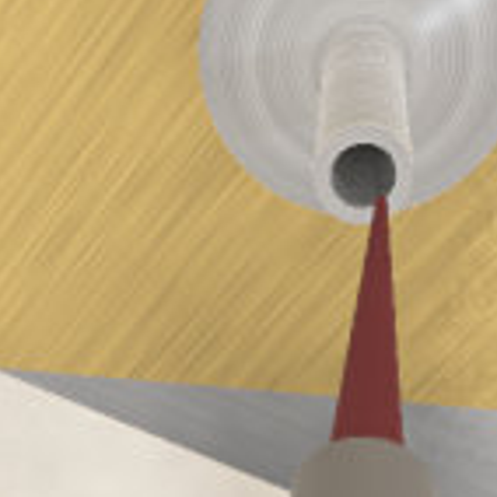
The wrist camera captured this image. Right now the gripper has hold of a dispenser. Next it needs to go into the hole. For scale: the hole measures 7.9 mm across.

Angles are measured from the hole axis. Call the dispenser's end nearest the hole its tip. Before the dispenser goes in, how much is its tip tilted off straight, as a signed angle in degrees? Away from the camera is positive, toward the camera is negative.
-8°

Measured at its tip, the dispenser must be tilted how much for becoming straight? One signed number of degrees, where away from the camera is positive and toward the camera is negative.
+8°

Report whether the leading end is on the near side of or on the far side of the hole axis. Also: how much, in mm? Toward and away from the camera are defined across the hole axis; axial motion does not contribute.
0 mm
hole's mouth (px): (363, 175)
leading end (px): (381, 201)
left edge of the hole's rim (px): (330, 177)
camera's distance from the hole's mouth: 17.4 cm
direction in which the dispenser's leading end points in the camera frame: [0.14, -0.64, 0.76]
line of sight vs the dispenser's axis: 26°
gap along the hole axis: 11 mm
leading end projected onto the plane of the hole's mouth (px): (380, 172)
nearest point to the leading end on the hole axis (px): (363, 205)
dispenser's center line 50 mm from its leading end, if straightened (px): (388, 388)
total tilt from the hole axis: 9°
